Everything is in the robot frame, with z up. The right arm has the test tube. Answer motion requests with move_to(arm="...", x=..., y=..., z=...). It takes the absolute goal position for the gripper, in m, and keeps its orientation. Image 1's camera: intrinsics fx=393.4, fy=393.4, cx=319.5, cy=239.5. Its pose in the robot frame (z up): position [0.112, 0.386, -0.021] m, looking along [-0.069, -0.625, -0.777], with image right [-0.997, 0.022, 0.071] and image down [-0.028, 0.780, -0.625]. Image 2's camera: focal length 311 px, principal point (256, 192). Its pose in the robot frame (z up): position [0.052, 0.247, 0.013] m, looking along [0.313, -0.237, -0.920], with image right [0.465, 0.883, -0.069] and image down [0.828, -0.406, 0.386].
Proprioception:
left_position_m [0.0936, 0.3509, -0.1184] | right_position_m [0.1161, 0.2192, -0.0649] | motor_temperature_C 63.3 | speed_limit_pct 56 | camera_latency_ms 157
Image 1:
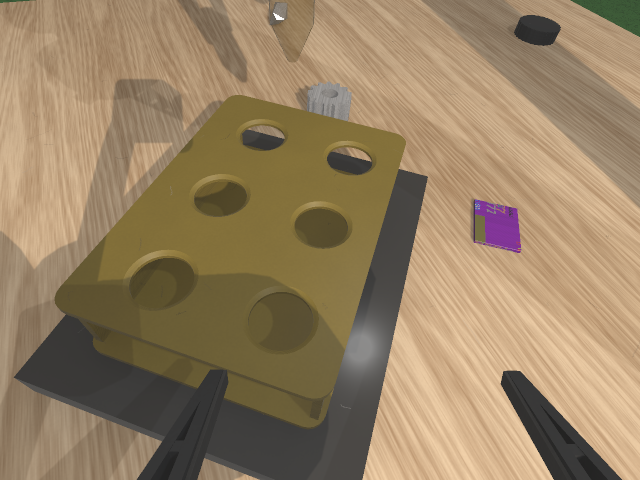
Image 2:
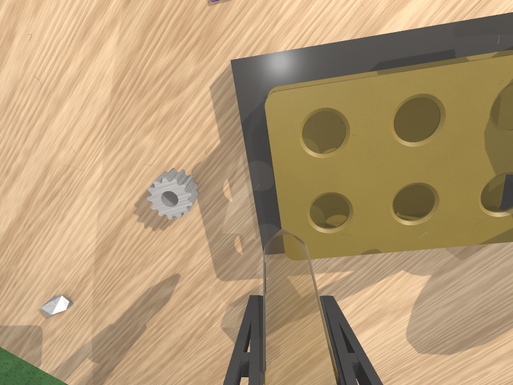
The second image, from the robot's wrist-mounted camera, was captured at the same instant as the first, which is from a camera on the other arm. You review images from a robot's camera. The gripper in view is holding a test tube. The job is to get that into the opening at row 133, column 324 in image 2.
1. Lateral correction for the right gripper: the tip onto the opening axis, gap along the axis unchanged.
move_to(arm="right", x=0.0900, y=0.2529, z=-0.0649)
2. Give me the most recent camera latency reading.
157 ms
